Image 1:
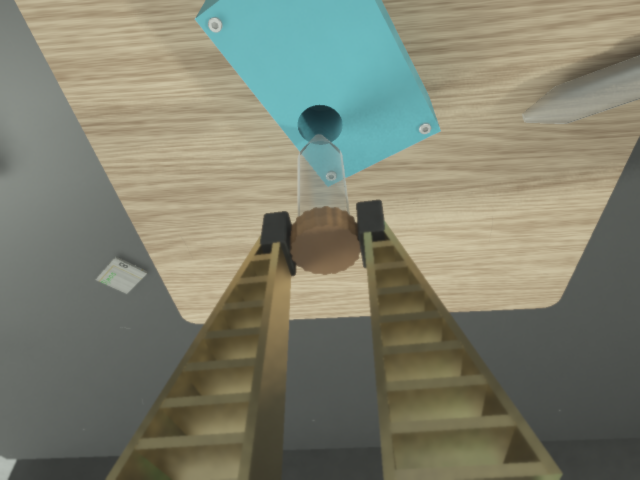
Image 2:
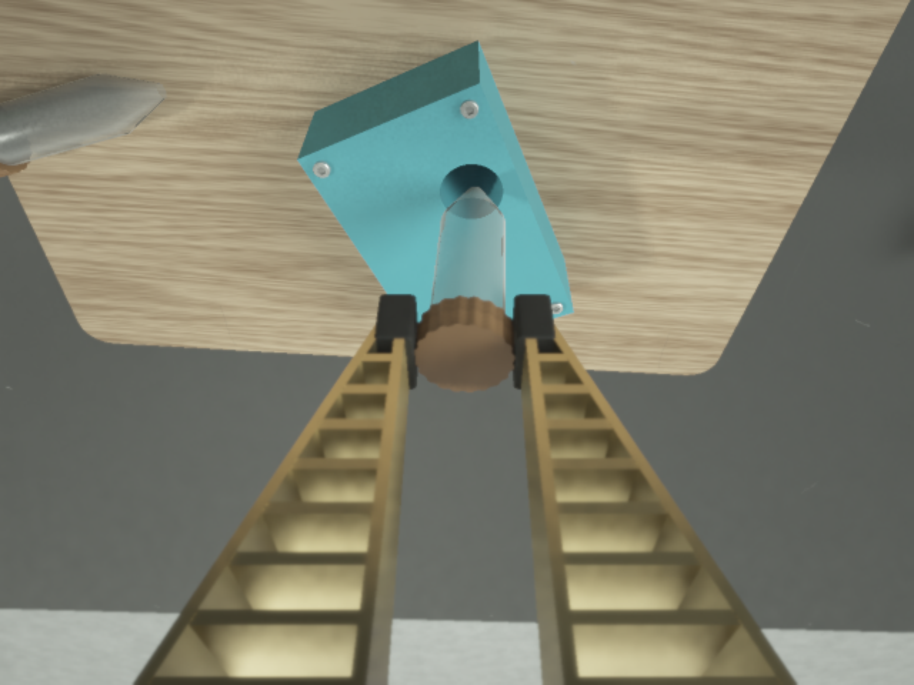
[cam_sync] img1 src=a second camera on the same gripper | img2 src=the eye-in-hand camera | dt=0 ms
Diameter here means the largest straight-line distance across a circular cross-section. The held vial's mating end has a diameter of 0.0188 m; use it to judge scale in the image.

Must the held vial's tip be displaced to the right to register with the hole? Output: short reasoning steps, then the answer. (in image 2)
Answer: Tip at (475, 193), hole at (471, 192)
Gap along the axis ≈ 5.6 mm
Pushed straight in, it lands at (475, 183)
Its miss has a component of 3.6 px to the right
Scale that way ≈ 3.17 px/mm
Offset = 3.6 / 3.17 = 1.1 mm
Answer: no

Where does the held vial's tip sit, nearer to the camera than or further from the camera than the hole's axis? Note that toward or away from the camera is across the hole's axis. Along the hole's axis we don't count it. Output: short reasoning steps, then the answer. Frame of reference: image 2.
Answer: Image 2: tip at (475, 193), hole at (471, 192)
Image 1: tip at (318, 138), hole at (320, 125)
Let g be the gap along the axis, d the offset away from image 2's camera, and s the offset to the right in image 2
s ≈ 1.1 mm
In image 2 it looks 0.2 mm out along the axis: 0.53 g + 0.85 d = 0.2
In image 1 it looks 5.8 mm out along the axis: 0.51 g - 0.84 d + 0.18 s = 5.8
Solving: g = 5.6 mm, d = -3.3 mm
Answer: nearer

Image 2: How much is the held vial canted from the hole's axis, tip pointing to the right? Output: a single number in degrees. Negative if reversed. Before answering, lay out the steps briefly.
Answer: Tip at (475, 193)
50 mm back along its center line: (468, 302)
If it were straight, that would be at (477, 301)
The difference has a component of 9.5 px to the left
At about 3.96 px/mm, that's 9.5 / 3.96 = 2.4 mm
Its back end leans asin(2.4 / 50) = 3° that way, so its tip points to the right
Answer: 3
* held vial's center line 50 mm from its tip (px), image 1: (323, 212)
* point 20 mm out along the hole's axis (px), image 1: (319, 151)
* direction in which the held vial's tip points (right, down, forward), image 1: [-0.04, -0.70, 0.72]
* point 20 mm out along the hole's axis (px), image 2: (472, 229)
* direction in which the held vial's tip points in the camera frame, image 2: [0.05, -0.72, 0.69]
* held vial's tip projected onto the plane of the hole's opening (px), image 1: (319, 132)
